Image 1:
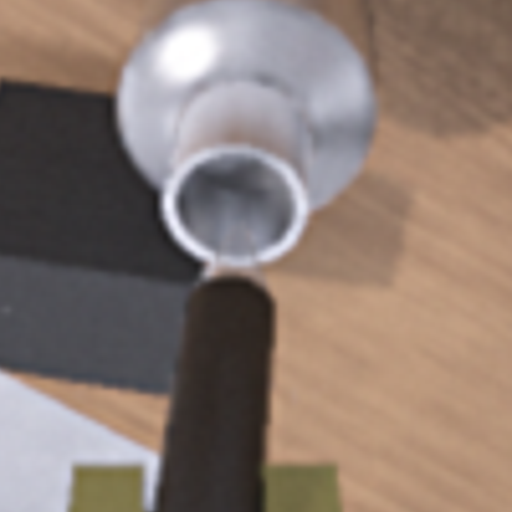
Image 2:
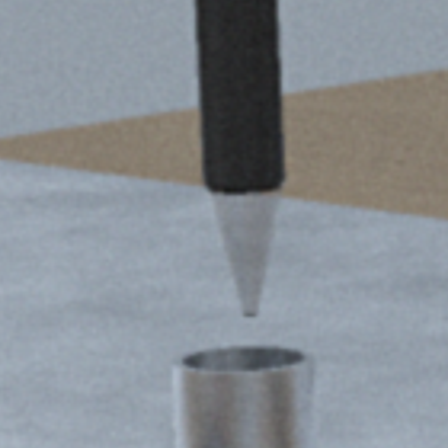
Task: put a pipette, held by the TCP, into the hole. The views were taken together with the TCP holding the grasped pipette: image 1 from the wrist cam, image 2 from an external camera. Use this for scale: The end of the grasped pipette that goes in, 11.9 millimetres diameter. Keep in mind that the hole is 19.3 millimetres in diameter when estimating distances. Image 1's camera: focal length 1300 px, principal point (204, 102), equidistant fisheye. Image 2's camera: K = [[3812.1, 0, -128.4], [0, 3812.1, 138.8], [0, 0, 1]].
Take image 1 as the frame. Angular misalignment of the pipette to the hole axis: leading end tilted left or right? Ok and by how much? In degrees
Left, 0.1°

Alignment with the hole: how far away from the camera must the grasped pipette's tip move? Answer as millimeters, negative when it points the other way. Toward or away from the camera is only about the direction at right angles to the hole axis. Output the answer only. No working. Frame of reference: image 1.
0.6

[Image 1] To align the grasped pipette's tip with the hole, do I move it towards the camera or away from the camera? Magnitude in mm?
Away, 0.6 mm

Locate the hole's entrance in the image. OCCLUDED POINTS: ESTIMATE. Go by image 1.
(235, 207)

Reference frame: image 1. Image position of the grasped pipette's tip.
(240, 228)

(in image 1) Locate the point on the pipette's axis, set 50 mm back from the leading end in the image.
(214, 454)

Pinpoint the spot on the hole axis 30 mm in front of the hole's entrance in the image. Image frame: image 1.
(220, 323)

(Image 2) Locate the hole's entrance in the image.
(243, 359)

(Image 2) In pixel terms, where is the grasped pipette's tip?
(250, 315)

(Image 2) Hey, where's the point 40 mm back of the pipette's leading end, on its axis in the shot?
(238, 61)

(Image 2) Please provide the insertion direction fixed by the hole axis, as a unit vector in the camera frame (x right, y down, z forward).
[0.06, 0.99, 0.13]

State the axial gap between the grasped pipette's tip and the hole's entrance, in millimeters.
6.9 mm

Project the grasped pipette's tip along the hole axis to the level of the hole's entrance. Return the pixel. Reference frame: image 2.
(252, 358)

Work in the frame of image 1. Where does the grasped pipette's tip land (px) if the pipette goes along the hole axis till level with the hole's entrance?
(243, 204)

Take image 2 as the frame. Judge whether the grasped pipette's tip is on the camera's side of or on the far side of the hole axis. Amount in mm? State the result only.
Far side, 0.3 mm

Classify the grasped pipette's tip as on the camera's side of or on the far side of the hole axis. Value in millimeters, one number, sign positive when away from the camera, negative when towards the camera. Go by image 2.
0.3

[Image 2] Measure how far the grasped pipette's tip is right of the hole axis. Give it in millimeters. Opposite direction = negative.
1.4
